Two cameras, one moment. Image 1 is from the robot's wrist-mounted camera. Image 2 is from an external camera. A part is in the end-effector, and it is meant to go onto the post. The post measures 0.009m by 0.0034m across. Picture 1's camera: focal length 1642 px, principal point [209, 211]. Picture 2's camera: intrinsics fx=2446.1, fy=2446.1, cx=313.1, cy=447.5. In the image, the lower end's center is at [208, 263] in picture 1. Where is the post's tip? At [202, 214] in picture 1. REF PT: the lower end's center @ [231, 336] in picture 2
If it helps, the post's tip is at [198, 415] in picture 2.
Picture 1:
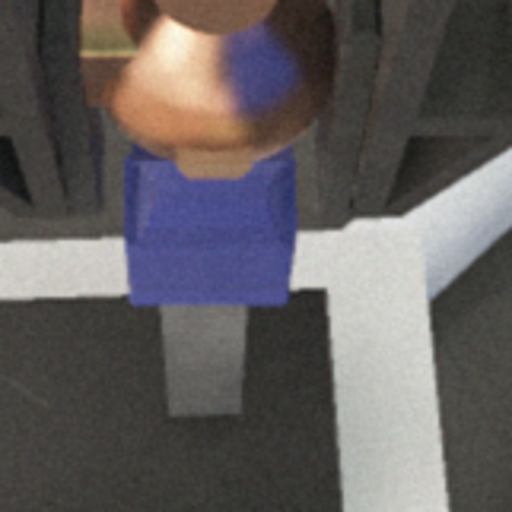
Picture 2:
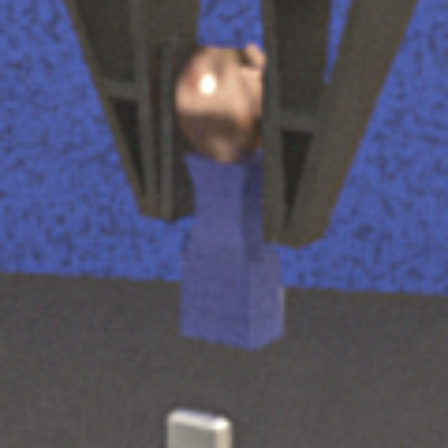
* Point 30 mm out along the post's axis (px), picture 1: [200, 57]
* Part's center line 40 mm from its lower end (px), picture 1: [214, 26]
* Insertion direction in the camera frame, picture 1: [0.00, 0.41, 0.91]
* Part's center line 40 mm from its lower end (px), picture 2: [228, 76]
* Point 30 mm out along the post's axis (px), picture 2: [197, 224]
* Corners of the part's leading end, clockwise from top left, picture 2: [180, 334], [211, 321], [282, 337], [252, 351]
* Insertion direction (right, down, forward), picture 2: [-0.01, 0.93, 0.37]
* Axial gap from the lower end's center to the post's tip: 10.1 mm
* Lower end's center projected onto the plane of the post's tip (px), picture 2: [231, 398]
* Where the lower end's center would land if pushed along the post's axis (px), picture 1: [208, 304]

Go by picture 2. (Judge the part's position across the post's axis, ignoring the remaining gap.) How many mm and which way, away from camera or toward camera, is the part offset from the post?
7.6 mm away from the camera.

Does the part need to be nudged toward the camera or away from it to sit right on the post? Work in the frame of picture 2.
Toward it

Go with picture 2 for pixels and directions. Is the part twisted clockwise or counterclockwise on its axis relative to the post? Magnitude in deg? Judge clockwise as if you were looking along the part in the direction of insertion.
Clockwise, 2 degrees

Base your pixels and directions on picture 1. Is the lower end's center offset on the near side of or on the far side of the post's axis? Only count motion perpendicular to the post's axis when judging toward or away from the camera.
Near side
